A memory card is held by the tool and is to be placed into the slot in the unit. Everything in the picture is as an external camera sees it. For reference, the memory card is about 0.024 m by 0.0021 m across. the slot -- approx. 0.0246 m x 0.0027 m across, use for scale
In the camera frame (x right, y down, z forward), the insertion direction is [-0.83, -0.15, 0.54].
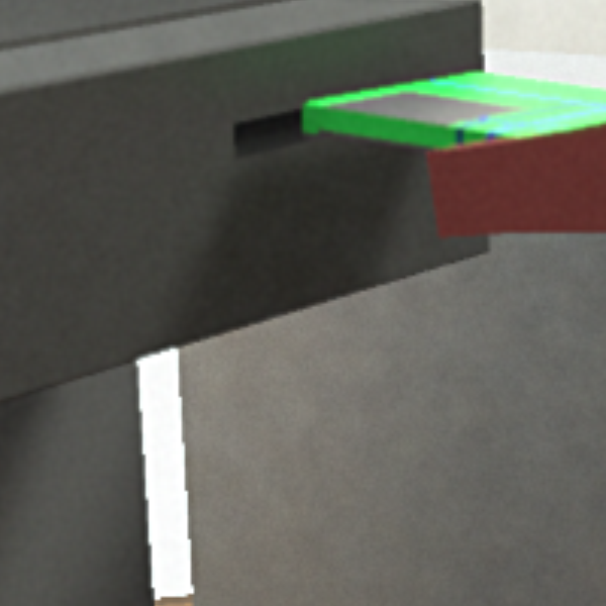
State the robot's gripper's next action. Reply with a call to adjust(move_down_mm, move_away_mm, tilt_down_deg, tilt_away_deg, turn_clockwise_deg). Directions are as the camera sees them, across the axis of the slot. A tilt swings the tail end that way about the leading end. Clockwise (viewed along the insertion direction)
adjust(1.7, -3.5, -4, 0, -1)
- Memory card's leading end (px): (394, 100)
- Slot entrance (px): (331, 119)
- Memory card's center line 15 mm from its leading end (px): (558, 124)
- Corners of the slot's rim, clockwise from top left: (232, 123), (419, 82), (421, 115), (234, 159)
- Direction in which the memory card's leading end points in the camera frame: [-0.83, -0.22, 0.52]
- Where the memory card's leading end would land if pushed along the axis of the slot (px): (357, 98)
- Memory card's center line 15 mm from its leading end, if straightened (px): (559, 109)
